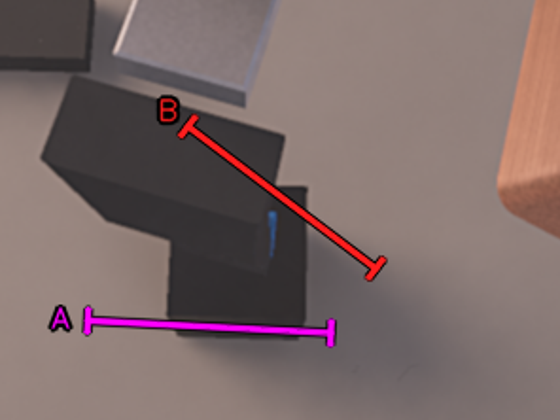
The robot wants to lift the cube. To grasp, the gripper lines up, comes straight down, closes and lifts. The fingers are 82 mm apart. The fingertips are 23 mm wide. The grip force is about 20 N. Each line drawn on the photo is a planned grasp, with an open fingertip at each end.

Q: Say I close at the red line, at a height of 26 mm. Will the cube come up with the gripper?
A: No
